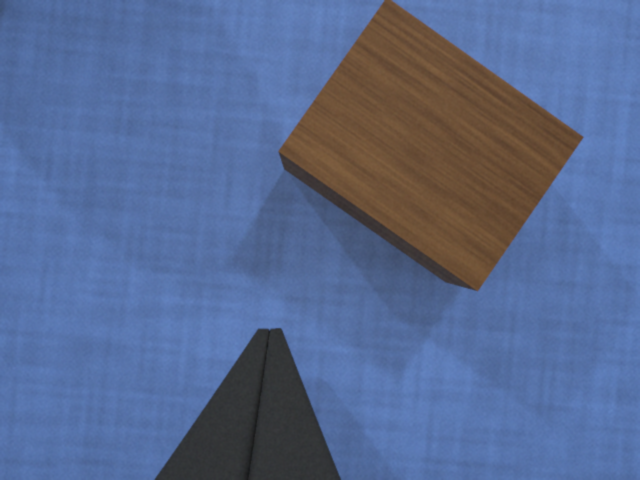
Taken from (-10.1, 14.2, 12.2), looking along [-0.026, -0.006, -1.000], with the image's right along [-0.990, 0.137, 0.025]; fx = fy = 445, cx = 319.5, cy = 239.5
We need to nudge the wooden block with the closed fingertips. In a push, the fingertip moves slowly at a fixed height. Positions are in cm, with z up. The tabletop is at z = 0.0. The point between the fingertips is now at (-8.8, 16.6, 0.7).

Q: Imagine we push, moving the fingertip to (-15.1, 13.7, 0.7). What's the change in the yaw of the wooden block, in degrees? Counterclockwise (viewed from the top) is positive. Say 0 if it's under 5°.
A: 43
